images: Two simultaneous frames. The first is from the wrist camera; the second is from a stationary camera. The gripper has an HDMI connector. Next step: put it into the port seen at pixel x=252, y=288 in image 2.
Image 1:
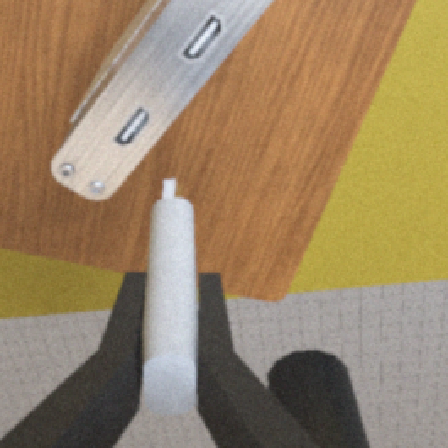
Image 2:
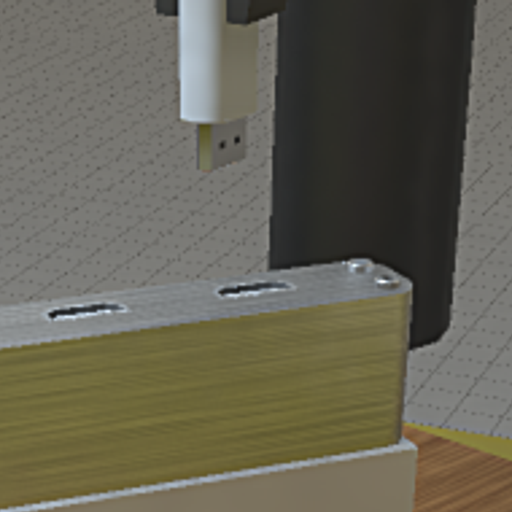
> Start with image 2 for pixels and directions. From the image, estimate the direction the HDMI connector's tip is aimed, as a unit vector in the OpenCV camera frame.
[0.02, 0.92, 0.40]
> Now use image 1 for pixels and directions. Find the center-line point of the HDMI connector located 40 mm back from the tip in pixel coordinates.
(170, 356)
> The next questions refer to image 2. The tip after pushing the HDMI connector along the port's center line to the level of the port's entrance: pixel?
(216, 263)
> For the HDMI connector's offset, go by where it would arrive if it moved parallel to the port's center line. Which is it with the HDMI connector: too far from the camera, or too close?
Too far from the camera, 14.7 mm.
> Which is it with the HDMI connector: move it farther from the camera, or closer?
Move it closer to the camera, 14.7 mm.
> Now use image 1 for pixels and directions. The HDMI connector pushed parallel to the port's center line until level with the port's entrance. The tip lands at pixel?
(178, 156)
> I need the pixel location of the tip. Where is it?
(173, 200)
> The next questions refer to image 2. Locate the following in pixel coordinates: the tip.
(219, 164)
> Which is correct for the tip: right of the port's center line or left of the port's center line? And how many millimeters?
left, 7.2 mm
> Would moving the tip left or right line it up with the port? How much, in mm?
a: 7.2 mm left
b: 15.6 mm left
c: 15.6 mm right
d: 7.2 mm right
d
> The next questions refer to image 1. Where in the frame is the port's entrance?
(133, 127)
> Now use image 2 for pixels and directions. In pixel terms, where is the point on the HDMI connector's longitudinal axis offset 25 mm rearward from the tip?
(219, 29)
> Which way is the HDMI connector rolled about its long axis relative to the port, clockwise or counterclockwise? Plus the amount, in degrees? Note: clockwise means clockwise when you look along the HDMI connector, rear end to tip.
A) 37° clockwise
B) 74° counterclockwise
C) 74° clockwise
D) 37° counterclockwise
D
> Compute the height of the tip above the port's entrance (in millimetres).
19.7 mm
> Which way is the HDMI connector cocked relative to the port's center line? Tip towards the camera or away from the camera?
towards
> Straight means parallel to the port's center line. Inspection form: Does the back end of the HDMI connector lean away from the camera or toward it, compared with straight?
The back end leans 4° away from the camera.
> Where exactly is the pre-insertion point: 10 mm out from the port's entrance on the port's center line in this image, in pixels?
(254, 237)
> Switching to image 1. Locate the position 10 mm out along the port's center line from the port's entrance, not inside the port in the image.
(127, 146)
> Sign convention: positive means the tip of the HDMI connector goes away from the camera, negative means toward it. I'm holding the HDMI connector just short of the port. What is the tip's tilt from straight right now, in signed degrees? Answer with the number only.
-2
